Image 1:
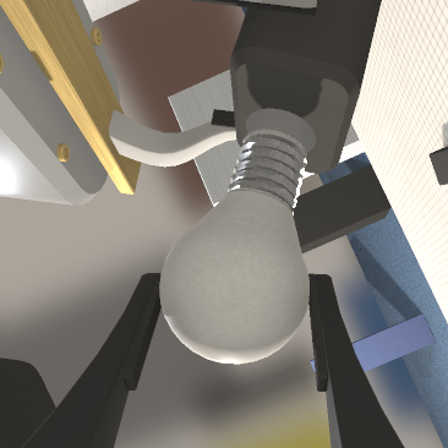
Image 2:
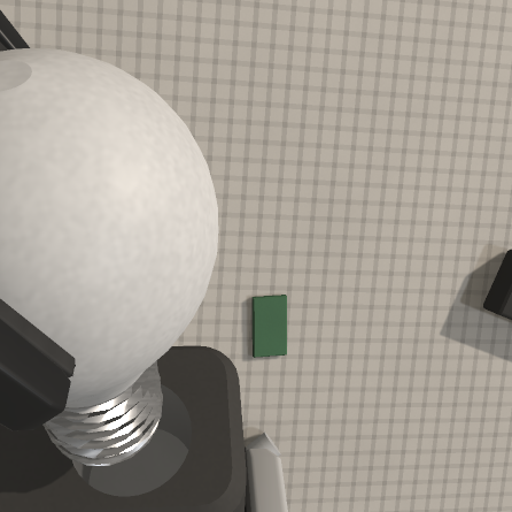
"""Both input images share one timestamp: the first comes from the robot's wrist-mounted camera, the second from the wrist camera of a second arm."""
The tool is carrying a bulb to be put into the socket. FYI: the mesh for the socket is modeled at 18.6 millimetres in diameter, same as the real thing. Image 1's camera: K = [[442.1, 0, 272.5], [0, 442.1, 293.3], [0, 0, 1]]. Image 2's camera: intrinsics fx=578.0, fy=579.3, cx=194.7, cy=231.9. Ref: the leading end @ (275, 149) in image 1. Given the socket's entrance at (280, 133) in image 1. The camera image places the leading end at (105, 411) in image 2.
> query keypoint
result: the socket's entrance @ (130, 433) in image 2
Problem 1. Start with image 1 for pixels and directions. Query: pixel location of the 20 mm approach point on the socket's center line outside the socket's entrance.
(261, 201)
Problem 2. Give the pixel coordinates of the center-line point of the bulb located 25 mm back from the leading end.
(249, 240)
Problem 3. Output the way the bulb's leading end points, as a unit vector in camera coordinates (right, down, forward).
[0.25, -0.93, 0.26]
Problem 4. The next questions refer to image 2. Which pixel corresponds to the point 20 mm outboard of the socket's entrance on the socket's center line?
(111, 361)
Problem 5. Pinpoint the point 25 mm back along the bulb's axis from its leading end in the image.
(72, 303)
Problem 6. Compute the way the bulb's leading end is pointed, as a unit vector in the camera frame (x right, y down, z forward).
[0.04, 0.70, 0.71]
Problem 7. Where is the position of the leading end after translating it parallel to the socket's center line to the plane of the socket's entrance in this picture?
(112, 432)
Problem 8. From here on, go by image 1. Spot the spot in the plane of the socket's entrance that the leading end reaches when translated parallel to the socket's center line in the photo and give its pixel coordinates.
(282, 127)
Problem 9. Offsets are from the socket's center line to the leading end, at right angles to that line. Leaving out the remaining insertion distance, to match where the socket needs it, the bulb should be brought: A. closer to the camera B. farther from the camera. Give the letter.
B
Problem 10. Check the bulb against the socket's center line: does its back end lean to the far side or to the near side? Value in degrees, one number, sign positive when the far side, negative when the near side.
0
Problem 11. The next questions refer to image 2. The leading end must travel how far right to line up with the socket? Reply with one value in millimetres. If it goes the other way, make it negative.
2.6
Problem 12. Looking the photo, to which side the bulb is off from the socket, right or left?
Left
